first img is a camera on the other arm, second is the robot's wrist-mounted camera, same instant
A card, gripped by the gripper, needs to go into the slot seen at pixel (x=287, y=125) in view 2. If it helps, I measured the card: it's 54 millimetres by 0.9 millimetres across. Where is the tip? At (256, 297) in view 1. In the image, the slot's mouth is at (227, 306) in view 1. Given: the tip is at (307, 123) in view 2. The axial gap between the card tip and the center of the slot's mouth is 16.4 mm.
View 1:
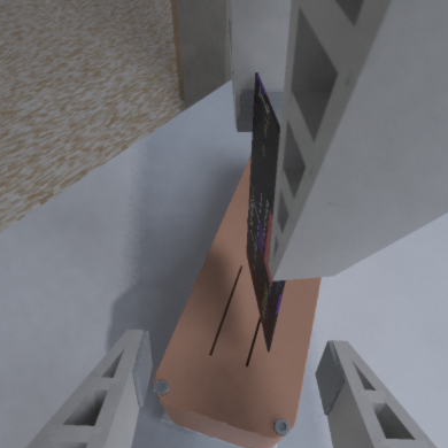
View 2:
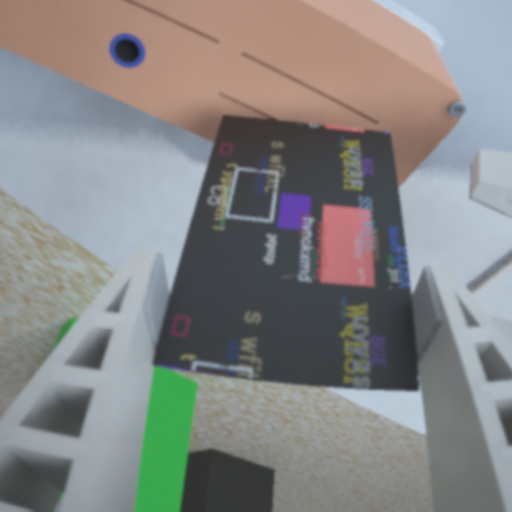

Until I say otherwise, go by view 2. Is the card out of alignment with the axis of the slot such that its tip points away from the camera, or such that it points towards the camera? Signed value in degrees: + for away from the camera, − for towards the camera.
-2.0

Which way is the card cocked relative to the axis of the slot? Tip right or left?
right

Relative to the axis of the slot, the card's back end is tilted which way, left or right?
left

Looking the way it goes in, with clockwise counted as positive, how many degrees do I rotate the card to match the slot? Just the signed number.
+24.8

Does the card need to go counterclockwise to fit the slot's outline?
No

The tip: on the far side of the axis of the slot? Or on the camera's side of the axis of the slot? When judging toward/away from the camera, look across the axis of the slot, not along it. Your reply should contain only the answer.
camera's side

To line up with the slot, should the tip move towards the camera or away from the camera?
away
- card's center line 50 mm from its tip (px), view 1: (265, 220)
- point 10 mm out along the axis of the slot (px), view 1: (228, 296)
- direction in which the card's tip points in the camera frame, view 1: [0.01, 0.58, 0.81]
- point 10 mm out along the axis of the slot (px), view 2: (286, 141)
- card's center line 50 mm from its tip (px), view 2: (297, 245)
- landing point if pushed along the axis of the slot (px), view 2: (307, 97)
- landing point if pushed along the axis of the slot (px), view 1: (253, 314)
